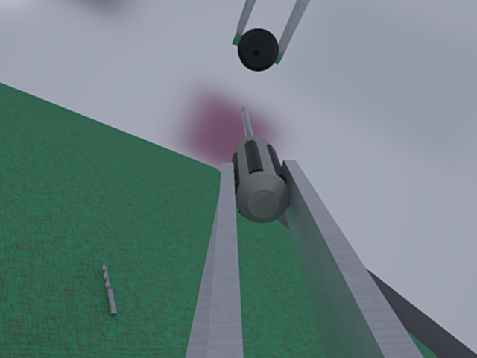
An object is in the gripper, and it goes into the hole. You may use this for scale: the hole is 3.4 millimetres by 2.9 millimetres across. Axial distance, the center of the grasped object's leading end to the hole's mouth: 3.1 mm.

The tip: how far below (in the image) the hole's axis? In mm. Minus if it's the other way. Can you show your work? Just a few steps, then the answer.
Tip at (243, 109), hole at (256, 52)
Gap along the axis ≈ 3.1 mm
Pushed straight in, it lands at (243, 107)
Its miss has a component of 55.0 px toward the bottom of the picture
Scale that way ≈ 1.93 px/mm
Offset = 55.0 / 1.93 = 28.5 mm
=> +28.5
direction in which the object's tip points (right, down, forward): [-0.02, -0.37, 0.93]
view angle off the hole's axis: 5°
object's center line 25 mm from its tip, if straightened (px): (246, 119)
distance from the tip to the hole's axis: 29.2 mm
